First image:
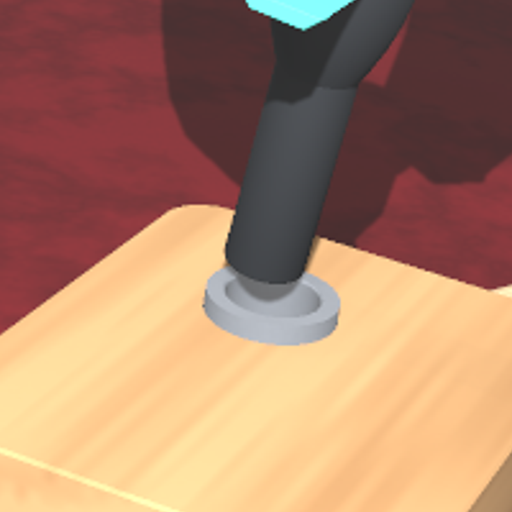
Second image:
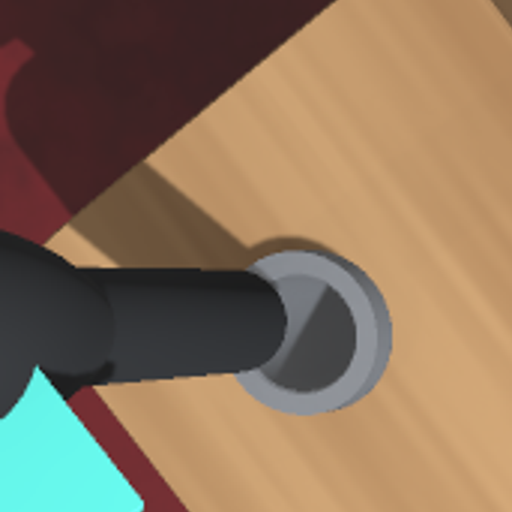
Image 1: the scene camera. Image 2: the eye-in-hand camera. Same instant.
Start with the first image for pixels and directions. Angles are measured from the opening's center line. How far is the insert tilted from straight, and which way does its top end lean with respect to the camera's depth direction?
3 degrees, top end toward the camera

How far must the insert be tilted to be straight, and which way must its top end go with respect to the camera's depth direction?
3 degrees, top end away from the camera

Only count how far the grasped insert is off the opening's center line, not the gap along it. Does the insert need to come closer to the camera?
Yes.

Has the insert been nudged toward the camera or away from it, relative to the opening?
Away from it

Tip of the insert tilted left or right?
Left

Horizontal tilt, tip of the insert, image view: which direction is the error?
Left
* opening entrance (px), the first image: [273, 293]
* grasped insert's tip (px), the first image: [263, 263]
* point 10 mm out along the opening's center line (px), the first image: [288, 197]
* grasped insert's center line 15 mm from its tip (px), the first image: [302, 124]
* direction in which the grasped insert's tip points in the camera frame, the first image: [-0.26, 0.88, 0.40]
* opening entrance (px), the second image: [298, 333]
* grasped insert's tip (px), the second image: [237, 321]
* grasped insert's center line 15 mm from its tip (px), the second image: [111, 325]
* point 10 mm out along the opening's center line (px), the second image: [210, 346]
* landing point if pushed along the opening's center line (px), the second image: [246, 319]
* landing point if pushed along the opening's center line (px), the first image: [261, 273]
